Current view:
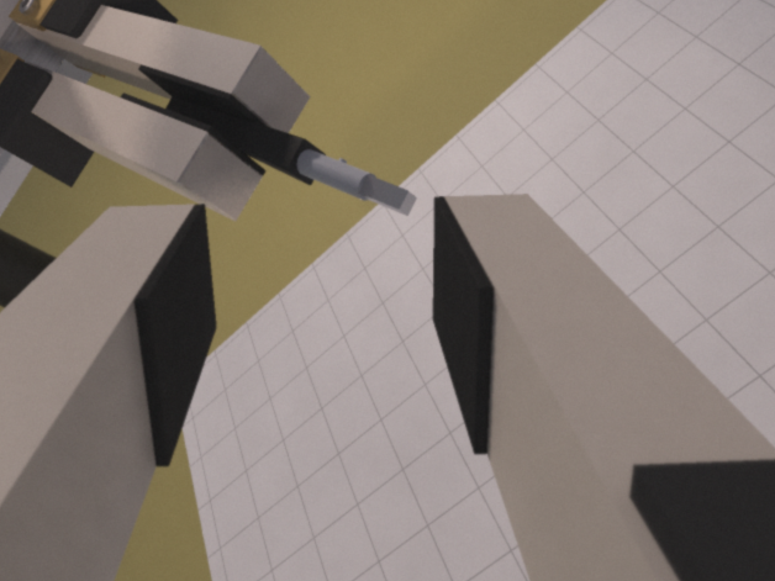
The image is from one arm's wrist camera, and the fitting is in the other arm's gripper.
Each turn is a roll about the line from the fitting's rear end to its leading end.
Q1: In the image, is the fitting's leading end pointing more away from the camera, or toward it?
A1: toward
